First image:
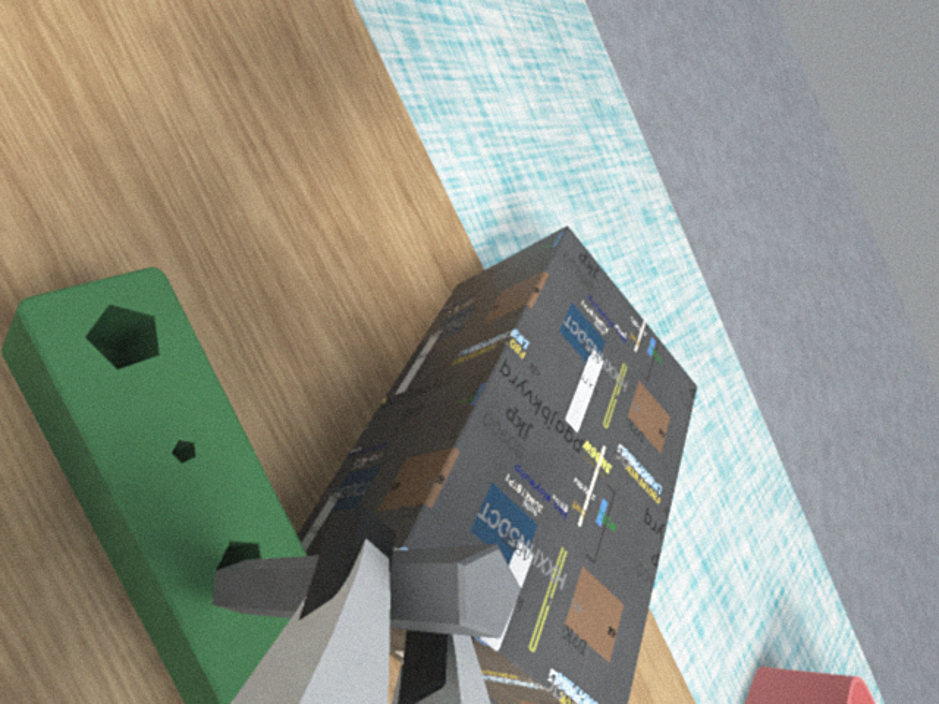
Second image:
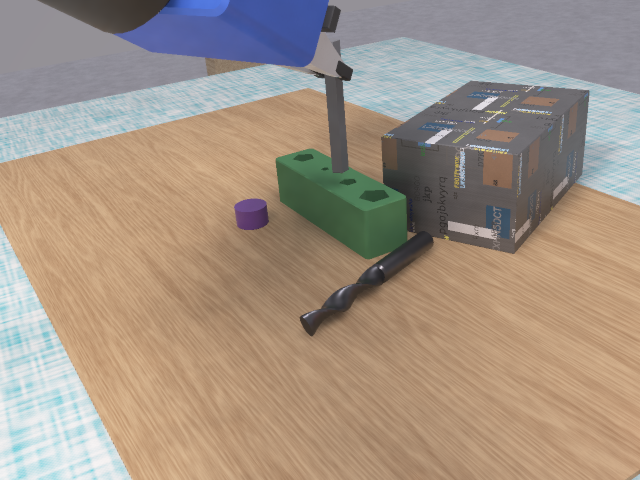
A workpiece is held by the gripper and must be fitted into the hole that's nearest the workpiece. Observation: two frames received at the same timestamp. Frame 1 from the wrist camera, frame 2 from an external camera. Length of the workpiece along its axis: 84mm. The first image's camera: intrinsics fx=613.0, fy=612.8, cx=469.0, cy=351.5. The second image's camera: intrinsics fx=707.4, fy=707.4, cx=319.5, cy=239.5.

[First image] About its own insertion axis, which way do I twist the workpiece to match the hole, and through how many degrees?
Clockwise, through 22 degrees.

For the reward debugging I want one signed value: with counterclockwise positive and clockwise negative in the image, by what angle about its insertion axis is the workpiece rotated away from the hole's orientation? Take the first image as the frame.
22°

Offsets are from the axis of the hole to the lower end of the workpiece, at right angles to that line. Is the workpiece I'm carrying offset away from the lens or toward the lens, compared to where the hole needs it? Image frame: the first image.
It's offset toward the lens.

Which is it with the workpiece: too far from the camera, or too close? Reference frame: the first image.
Too close to the camera, 5 mm.

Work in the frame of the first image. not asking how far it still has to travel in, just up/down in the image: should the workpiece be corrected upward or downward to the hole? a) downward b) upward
b

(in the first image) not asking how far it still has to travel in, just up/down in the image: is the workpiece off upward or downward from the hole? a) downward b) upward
a
